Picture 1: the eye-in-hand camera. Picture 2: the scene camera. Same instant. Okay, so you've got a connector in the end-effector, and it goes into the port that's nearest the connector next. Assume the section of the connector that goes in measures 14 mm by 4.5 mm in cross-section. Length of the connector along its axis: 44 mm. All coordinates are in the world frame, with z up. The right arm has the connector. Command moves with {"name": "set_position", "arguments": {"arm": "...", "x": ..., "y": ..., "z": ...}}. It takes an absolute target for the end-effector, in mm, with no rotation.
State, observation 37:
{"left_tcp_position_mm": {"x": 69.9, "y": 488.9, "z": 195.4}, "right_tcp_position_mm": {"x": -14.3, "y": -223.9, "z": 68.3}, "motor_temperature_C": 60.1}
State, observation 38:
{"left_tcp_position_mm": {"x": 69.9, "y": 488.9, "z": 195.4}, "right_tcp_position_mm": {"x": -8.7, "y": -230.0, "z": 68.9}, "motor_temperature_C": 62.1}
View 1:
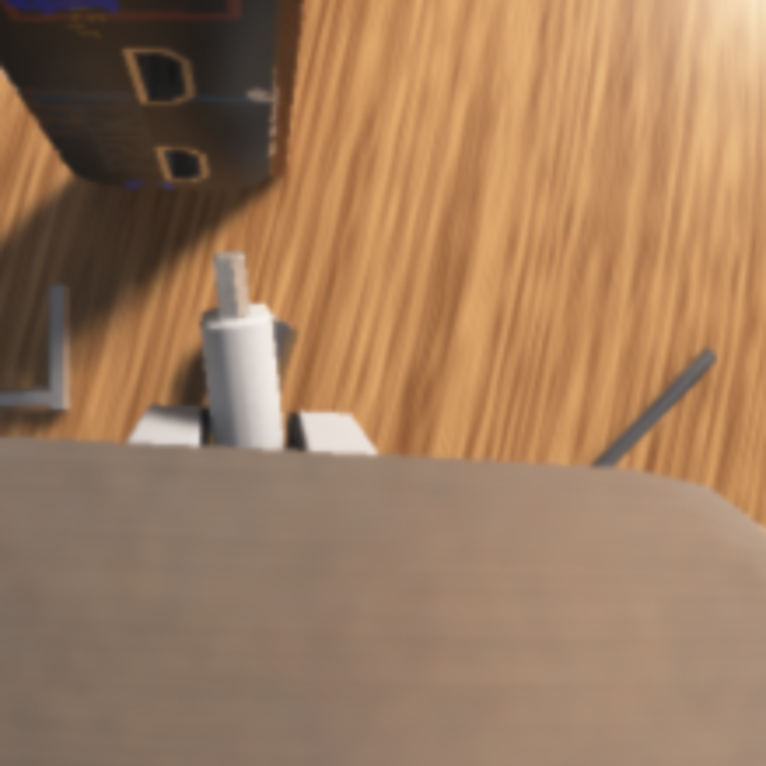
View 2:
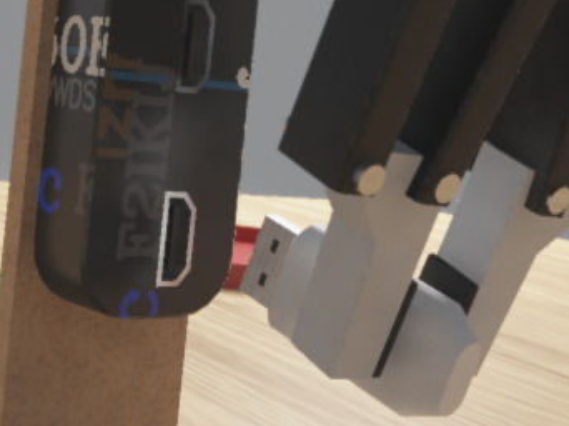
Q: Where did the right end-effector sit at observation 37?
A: {"x": -14.3, "y": -223.9, "z": 68.3}
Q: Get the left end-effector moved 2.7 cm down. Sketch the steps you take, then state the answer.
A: Now at {"x": 69.9, "y": 488.9, "z": 195.4}
Move by {"x": 0.0, "y": 0.0, "z": -27.0}
x: 69.9 + 0.0 = 69.9
y: 488.9 + 0.0 = 488.9
z: 195.4 - 27.0 = 168.4
So: {"name": "set_position", "arguments": {"arm": "left", "x": 69.9, "y": 488.9, "z": 168.4}}
